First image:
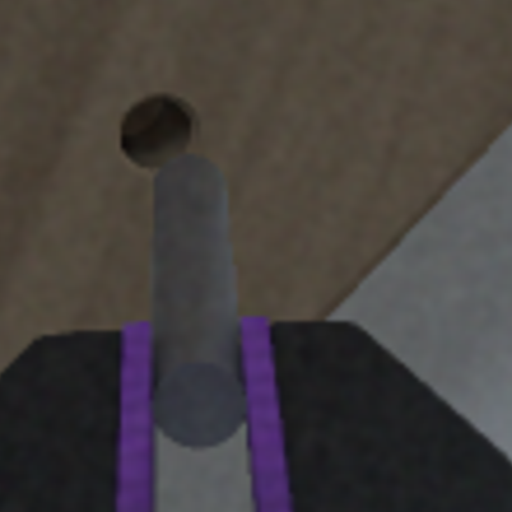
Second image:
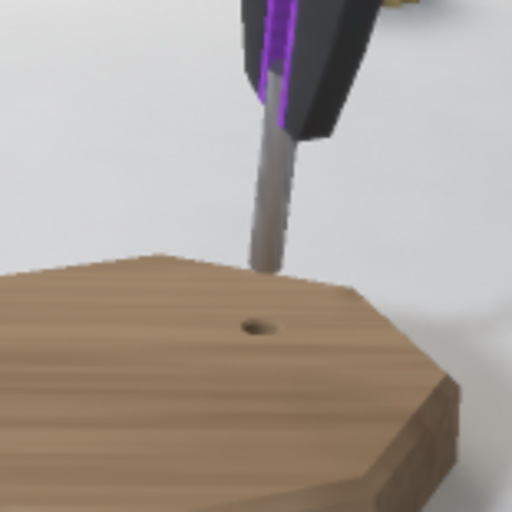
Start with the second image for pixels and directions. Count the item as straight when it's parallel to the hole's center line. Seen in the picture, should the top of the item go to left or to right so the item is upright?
left
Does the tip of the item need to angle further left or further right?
Further right
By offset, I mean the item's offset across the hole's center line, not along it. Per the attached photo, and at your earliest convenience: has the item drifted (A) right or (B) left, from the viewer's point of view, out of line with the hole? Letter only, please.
A
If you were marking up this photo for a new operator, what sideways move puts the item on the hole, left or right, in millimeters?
Left, 0.6 mm
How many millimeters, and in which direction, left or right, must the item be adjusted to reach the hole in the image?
0.6 mm, left
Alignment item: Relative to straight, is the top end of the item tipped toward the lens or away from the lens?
The top end is tipped 14° toward the lens.
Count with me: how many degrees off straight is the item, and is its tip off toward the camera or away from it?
14 degrees, away from the camera.
